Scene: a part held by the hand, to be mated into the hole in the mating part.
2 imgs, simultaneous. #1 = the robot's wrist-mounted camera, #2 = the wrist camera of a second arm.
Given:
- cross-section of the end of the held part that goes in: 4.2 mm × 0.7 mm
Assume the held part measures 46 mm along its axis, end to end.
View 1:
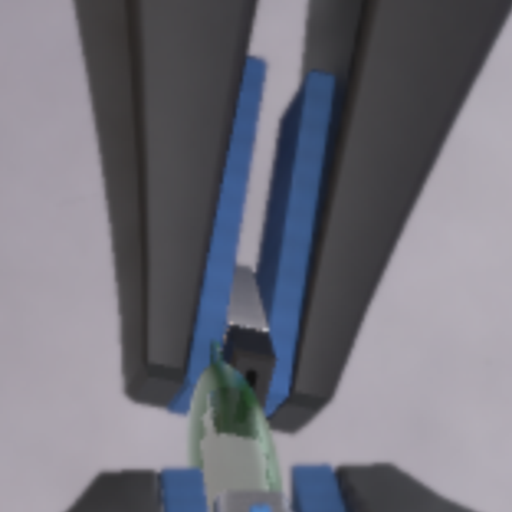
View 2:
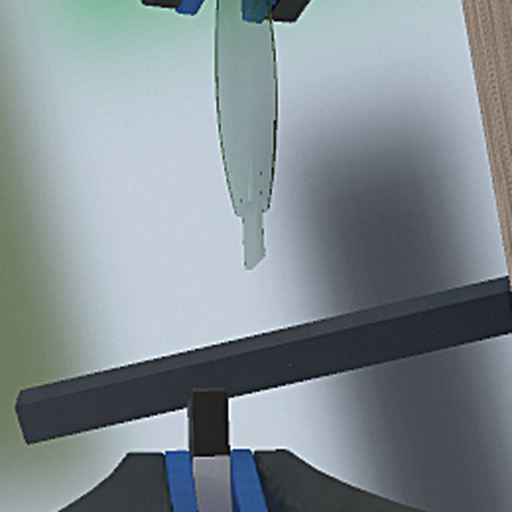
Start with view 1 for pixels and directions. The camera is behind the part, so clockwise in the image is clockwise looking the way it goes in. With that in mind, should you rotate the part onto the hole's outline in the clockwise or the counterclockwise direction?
Rotate it in the clockwise direction.
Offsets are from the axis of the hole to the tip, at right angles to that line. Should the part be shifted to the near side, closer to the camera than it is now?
No
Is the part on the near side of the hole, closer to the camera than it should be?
Yes
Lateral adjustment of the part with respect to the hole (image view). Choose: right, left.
Right
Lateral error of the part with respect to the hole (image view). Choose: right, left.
Left
